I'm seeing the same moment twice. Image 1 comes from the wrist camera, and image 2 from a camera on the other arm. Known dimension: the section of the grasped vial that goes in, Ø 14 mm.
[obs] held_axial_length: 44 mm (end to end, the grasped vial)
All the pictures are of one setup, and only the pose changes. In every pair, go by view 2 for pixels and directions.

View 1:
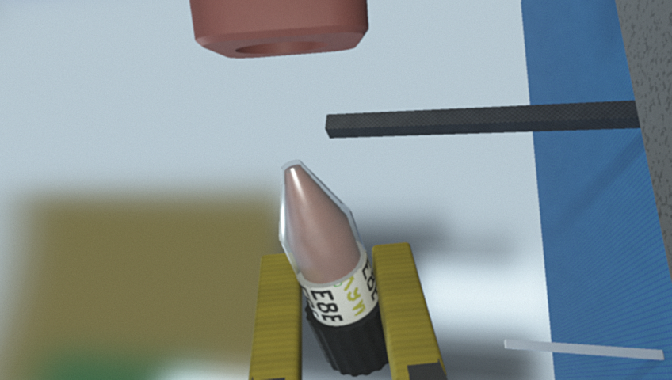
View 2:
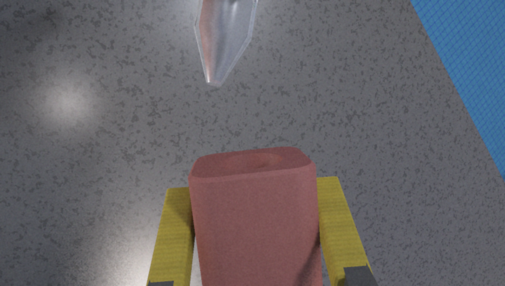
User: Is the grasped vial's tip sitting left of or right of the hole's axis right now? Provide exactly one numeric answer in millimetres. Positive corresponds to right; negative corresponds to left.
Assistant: -7
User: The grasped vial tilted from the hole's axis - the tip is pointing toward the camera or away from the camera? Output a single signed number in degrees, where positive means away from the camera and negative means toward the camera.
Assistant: -14
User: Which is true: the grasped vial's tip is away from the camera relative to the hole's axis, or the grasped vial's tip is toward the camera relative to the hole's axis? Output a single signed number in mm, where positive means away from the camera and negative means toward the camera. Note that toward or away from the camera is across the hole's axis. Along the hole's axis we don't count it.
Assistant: 0
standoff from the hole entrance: 20 mm

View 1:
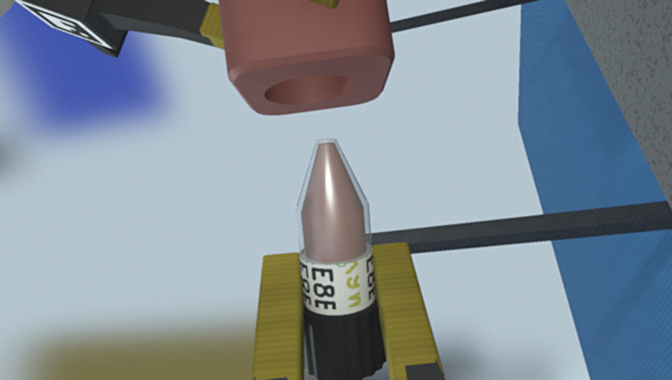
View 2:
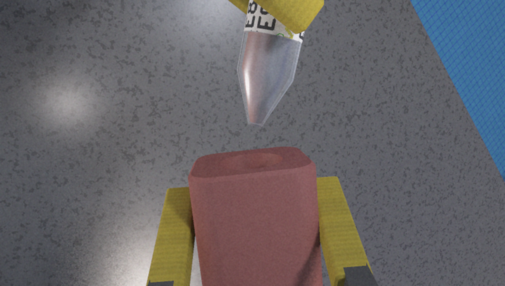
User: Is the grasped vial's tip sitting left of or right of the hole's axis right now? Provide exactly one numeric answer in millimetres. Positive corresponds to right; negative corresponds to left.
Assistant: 2
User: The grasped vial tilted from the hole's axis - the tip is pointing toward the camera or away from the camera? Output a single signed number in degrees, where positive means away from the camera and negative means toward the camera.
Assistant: 2
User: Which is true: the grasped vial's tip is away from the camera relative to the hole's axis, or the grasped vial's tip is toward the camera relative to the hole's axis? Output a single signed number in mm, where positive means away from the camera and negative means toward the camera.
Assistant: 2
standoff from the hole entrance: 9 mm

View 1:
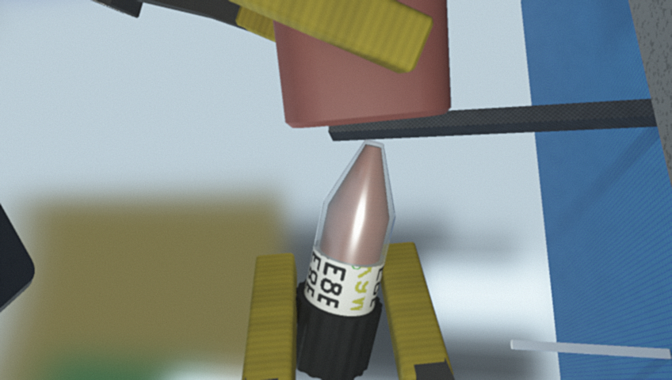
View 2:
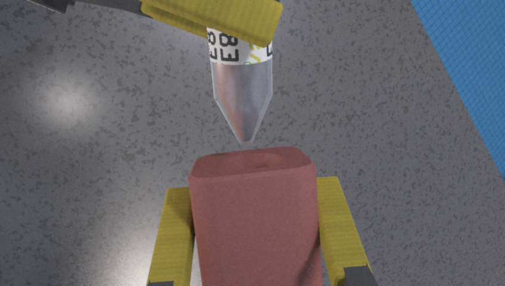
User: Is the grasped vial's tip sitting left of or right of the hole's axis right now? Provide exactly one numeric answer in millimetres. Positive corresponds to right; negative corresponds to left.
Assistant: -1
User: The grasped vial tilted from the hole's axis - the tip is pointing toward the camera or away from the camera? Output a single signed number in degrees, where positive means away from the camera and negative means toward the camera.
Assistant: 17
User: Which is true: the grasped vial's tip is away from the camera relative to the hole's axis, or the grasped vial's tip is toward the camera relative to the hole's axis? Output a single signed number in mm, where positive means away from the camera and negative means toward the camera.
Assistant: 3
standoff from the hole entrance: 5 mm

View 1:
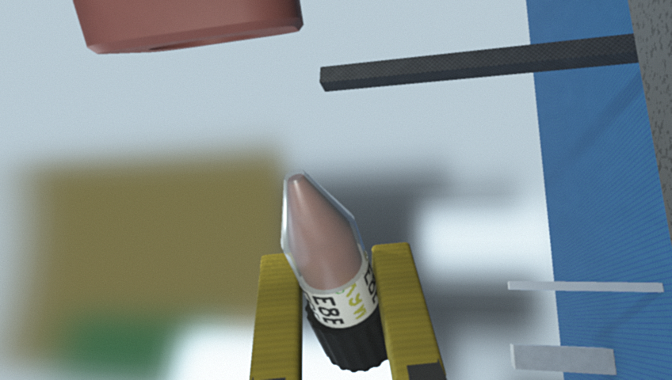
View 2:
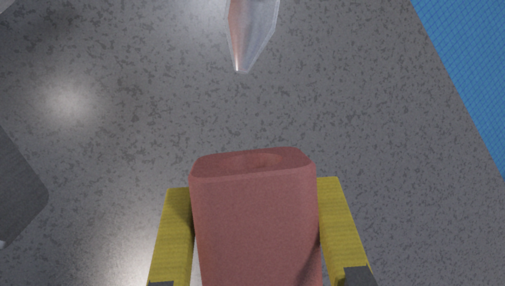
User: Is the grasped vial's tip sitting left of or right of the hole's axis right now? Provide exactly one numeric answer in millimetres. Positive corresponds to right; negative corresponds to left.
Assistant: 0
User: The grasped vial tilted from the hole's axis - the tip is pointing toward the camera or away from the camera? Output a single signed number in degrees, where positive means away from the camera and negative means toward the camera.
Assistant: -10
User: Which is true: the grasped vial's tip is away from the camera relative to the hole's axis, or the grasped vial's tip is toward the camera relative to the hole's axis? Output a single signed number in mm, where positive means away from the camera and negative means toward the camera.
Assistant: 9
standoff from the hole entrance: 22 mm
